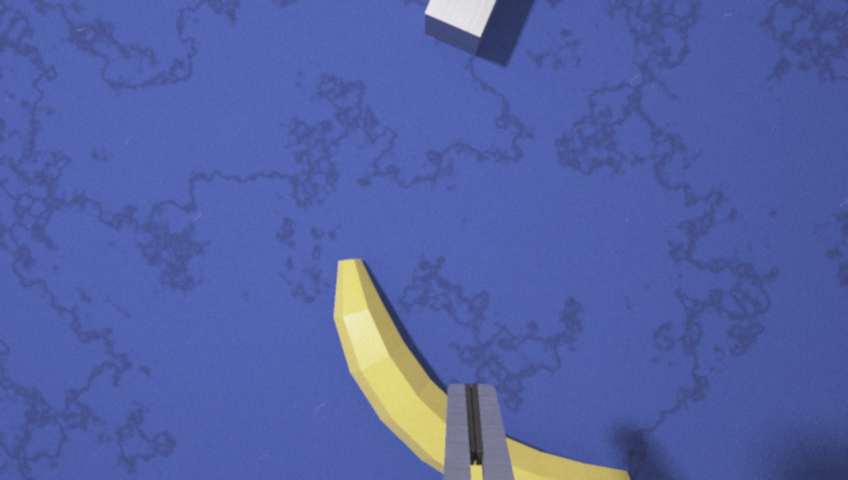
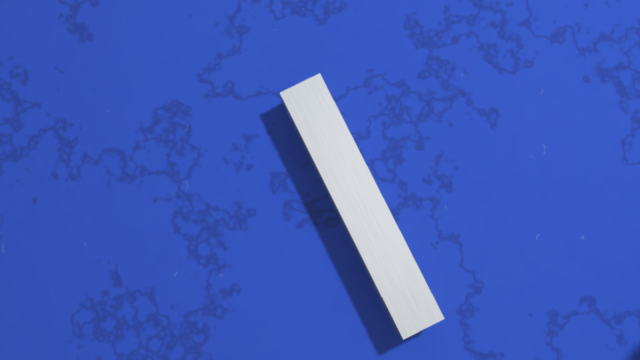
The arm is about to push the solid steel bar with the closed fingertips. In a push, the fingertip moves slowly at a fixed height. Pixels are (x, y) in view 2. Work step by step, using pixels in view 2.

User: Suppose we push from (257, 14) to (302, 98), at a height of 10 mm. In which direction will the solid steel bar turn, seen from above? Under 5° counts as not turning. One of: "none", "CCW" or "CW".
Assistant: Center of mass: (359, 206)
The line of the push goes through the center of mass.
That leaves almost no lever to turn it.
Answer: none
